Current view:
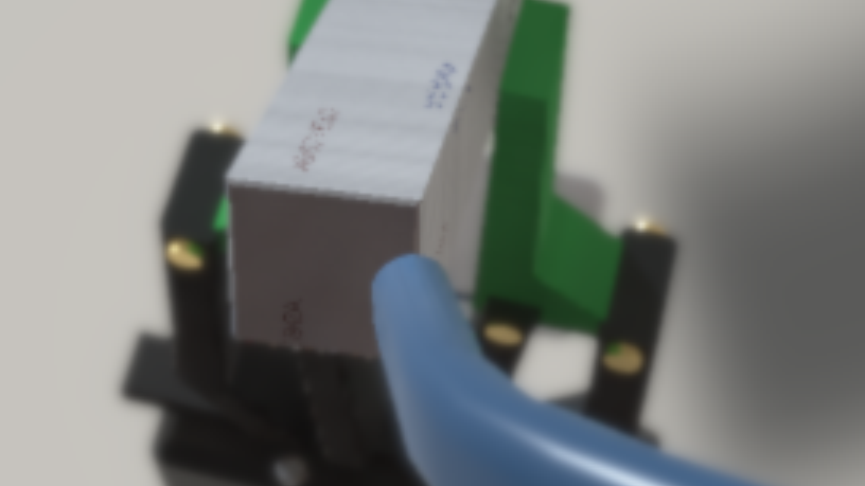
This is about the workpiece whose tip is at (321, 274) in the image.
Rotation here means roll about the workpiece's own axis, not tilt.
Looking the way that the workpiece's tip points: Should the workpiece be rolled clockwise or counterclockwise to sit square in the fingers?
Counterclockwise

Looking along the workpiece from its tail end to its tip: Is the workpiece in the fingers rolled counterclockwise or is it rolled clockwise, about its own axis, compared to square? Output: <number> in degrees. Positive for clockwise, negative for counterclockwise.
7

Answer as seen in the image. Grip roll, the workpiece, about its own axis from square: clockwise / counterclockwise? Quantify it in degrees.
Counterclockwise, 7°

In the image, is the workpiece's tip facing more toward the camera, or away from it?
Toward
